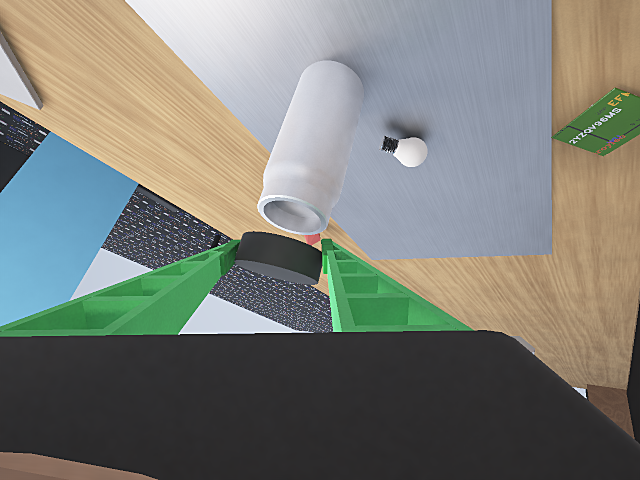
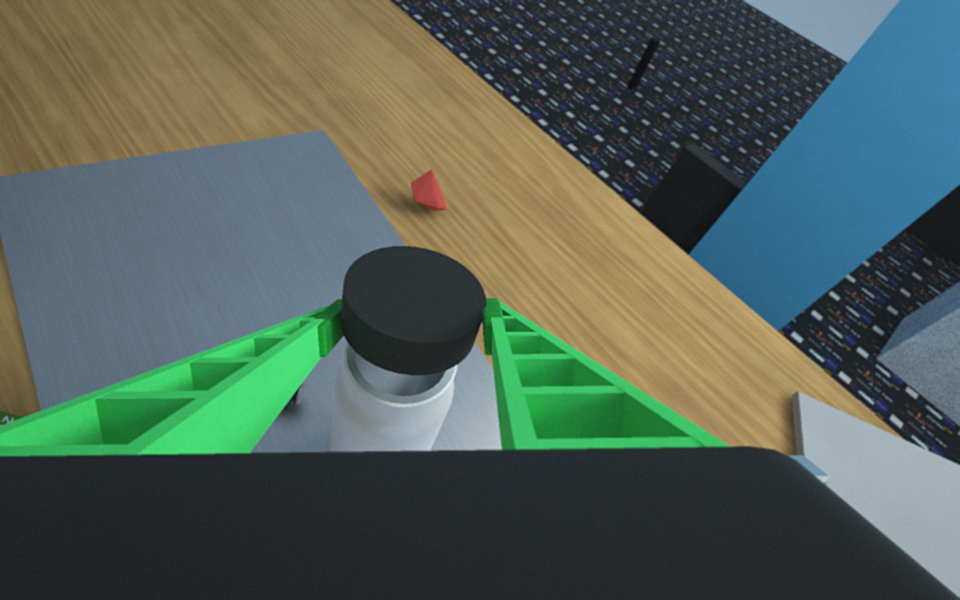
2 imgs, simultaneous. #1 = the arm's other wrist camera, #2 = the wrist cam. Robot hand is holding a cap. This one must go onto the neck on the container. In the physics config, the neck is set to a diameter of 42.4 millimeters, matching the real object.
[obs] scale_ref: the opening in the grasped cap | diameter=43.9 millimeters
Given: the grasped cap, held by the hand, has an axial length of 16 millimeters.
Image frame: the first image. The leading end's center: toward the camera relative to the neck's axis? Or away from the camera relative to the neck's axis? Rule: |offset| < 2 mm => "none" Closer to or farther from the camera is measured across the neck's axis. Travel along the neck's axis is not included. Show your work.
The first image: leading end at (283, 246), neck at (292, 217)
The second image: leading end at (409, 322), neck at (402, 354)
Let g be the gap along the axis, d the offset away from the first image's camera, and s the offset to the right in the first image
s ≈ 0.3 mm
In the first image it looks 16.9 mm out along the axis: 0.89 g + 0.46 d = 16.9
In the second image it looks 11.1 mm out along the axis: 0.54 g + 0.84 d + 0.07 s = 11.1
Solving: g = 18.2 mm, d = 1.5 mm
=> none
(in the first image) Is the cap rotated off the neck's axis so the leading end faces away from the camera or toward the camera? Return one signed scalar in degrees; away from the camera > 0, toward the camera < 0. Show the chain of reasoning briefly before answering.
If it were straight, the cap would be seen about 68° from end-on
It's seen about 77° from end-on
Its tail end leans 77 - 68 = 9° away from the camera, so its leading end points toward the camera
=> -9
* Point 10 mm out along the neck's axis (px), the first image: (287, 232)
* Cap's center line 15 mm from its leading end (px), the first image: (276, 272)
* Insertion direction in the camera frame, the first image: [0.23, -0.88, 0.42]
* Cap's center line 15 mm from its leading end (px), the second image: (417, 290)
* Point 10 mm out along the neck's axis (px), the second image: (406, 339)
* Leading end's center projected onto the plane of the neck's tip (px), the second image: (403, 350)
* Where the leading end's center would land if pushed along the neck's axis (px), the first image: (292, 219)
